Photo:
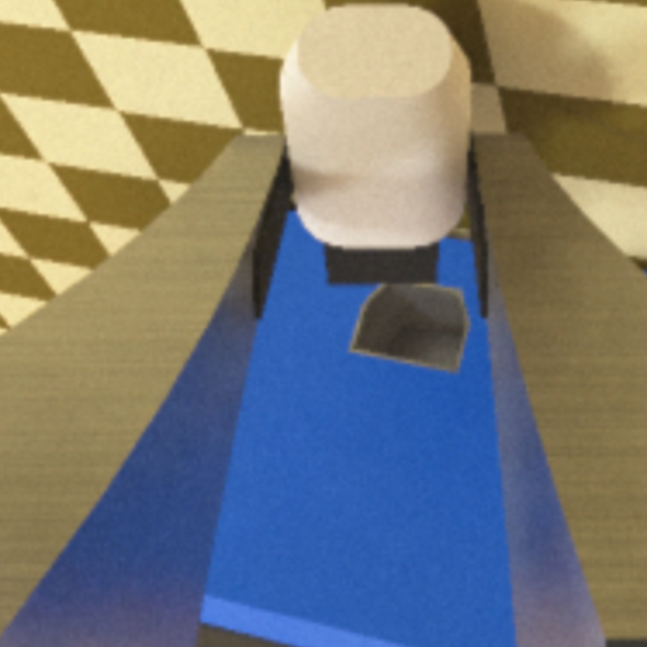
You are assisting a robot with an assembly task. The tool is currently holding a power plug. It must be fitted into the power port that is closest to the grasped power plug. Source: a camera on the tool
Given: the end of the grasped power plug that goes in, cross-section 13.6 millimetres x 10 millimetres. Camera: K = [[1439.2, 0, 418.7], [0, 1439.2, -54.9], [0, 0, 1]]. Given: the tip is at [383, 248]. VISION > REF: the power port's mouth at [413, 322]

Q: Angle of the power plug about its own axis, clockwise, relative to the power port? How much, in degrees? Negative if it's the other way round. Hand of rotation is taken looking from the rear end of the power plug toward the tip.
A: -15
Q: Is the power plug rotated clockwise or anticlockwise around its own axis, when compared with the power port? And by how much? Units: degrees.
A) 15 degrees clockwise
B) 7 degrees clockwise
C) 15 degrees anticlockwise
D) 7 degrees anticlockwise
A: C
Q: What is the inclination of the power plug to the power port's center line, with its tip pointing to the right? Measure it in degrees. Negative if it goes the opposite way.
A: -7
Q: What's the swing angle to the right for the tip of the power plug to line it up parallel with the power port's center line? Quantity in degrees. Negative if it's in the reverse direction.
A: 7
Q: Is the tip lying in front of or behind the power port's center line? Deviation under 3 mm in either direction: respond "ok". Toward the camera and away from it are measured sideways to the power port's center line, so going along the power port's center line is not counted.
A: ok
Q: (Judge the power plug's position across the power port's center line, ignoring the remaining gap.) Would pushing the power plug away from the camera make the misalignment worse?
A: Yes
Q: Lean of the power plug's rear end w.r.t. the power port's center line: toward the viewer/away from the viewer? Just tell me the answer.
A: toward
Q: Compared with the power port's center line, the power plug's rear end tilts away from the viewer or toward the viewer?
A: toward
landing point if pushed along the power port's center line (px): [405, 313]
